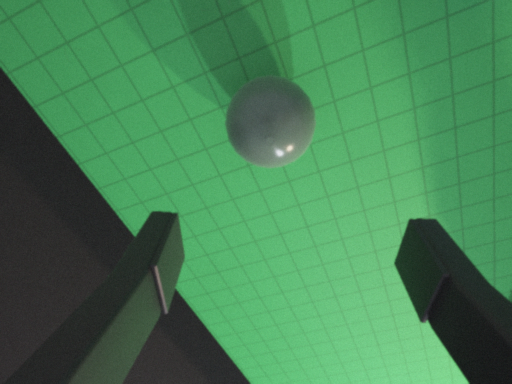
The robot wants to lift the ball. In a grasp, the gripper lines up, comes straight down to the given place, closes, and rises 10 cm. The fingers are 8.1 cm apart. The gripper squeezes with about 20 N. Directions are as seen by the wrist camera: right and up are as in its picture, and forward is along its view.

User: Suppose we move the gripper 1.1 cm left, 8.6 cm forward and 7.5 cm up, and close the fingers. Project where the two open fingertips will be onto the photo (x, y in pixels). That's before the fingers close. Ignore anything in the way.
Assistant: (195, 101) and (321, 104)

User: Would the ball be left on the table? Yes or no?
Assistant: No
